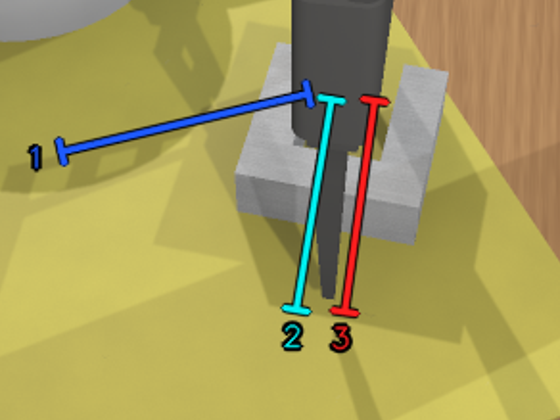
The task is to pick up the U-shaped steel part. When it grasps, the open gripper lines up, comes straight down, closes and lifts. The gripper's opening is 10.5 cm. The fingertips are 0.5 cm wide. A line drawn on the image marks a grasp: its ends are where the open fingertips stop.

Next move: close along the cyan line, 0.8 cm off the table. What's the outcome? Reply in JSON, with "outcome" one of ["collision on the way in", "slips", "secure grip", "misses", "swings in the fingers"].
{"outcome": "secure grip"}
